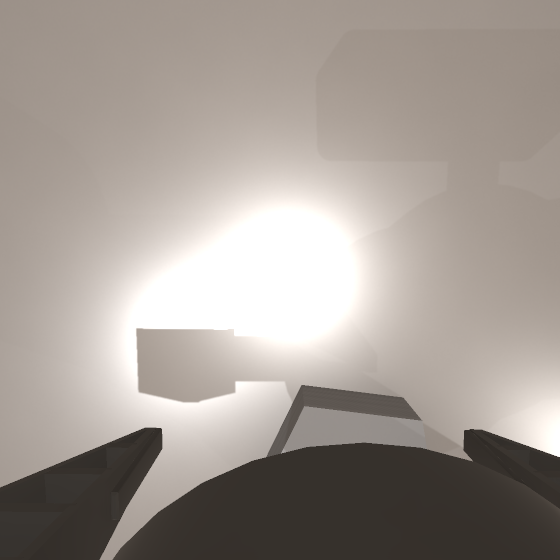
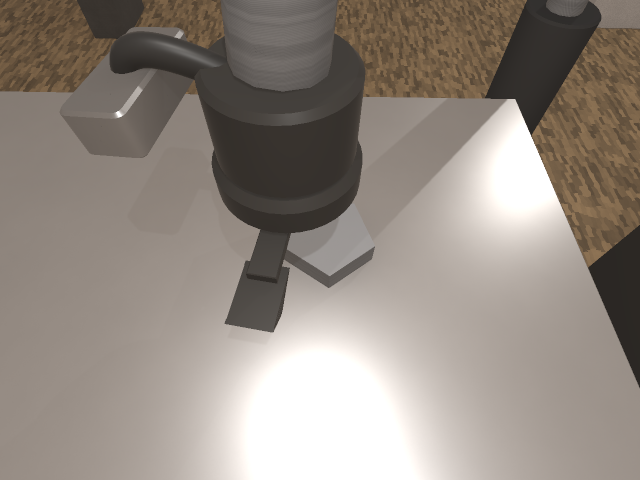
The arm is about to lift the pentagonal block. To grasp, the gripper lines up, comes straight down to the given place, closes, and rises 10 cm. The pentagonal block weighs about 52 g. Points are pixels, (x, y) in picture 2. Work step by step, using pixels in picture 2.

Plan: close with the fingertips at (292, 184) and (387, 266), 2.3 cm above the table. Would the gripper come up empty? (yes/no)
Way in: clear.
Between the pads: nothing. They close 0.4 cm short of it.
Answer: yes
